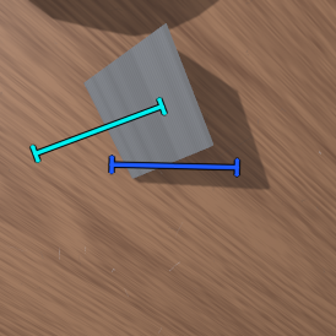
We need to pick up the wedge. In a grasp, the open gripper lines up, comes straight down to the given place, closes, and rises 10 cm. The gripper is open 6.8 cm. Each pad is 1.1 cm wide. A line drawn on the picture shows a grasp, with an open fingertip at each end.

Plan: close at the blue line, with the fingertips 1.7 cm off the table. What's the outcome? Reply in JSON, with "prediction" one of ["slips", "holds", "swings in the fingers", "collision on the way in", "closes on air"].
{"prediction": "slips"}
